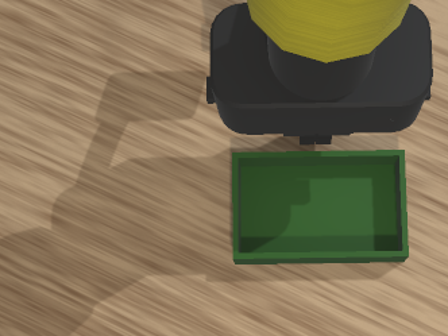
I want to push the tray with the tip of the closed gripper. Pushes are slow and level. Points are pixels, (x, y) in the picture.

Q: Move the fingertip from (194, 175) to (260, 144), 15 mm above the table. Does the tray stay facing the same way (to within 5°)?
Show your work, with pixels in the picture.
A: In the picture, it goes mostly right.
The center of mass is at (318, 209).
The push's line passes above the center of mass.
Pushing right, above the center of mass, turns it clockwise.
Answer: No.
